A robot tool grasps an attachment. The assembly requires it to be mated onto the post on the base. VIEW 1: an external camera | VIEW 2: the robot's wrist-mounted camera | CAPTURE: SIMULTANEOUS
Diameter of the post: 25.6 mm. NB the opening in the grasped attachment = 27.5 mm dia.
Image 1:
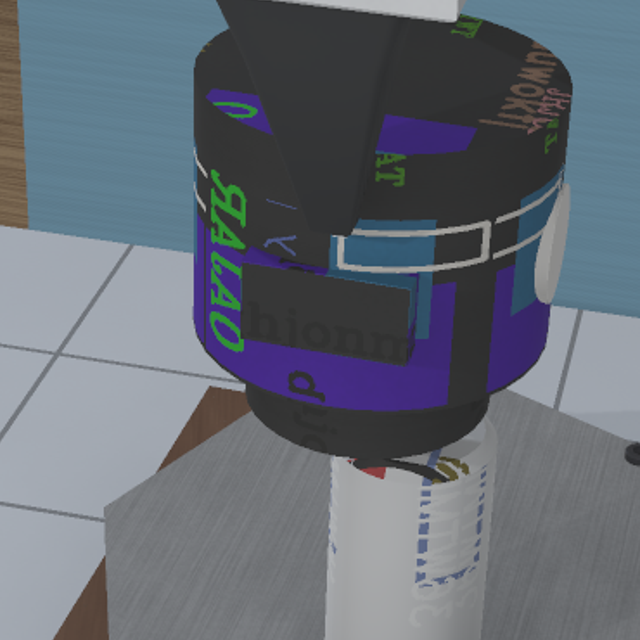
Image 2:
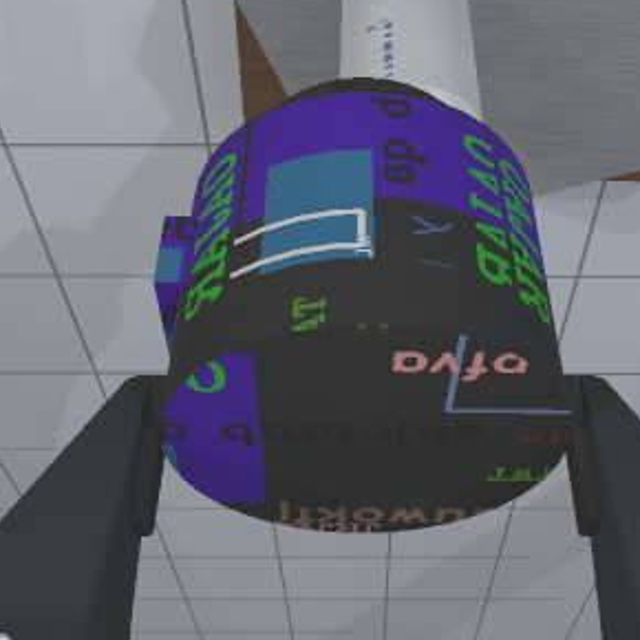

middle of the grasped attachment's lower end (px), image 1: (367, 391)
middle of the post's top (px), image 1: (415, 425)
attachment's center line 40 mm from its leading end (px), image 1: (380, 146)
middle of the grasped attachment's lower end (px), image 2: (362, 166)
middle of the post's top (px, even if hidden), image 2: (411, 151)
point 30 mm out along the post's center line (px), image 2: (417, 284)
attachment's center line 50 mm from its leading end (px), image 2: (366, 438)
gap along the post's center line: 10.4 mm
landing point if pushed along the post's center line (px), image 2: (362, 123)
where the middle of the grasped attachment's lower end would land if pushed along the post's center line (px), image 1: (364, 449)
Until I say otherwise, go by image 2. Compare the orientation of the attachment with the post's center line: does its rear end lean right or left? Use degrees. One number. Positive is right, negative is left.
1
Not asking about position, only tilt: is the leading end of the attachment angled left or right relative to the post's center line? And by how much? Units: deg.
left, 1°
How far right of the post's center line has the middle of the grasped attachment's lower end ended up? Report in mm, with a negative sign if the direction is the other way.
-8.3
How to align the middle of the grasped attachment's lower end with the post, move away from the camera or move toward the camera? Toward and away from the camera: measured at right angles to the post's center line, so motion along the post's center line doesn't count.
away
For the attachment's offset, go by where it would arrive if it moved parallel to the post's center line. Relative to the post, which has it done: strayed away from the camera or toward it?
toward
